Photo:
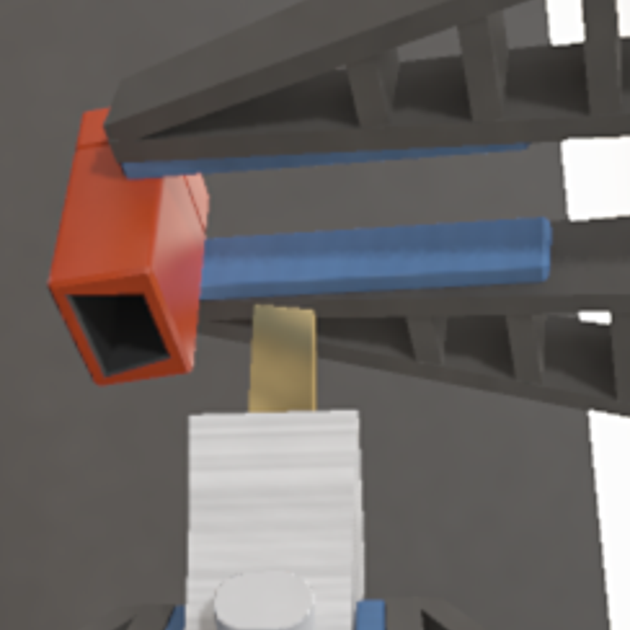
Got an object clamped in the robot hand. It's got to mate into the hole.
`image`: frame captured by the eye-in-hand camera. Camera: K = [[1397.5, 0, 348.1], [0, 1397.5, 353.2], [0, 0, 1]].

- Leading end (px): [287, 338]
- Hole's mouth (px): [121, 332]
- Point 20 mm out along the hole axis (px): [93, 526]
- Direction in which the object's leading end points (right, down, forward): [-0.01, -0.71, 0.70]
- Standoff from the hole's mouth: 2 mm
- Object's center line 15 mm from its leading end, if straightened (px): [283, 483]
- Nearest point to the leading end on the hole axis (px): [118, 351]
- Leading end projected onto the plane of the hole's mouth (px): [287, 319]
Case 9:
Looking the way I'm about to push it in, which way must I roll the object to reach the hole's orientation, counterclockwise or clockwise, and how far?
Counterclockwise, 10°.
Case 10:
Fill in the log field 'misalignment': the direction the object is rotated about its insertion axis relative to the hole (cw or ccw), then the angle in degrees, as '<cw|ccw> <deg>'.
cw 10
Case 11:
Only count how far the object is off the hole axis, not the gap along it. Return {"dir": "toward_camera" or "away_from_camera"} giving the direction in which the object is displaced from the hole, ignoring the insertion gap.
{"dir": "toward_camera"}
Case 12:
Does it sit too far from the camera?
No.
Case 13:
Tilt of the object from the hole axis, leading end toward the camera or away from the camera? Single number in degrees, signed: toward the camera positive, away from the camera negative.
0
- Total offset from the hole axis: 14 mm
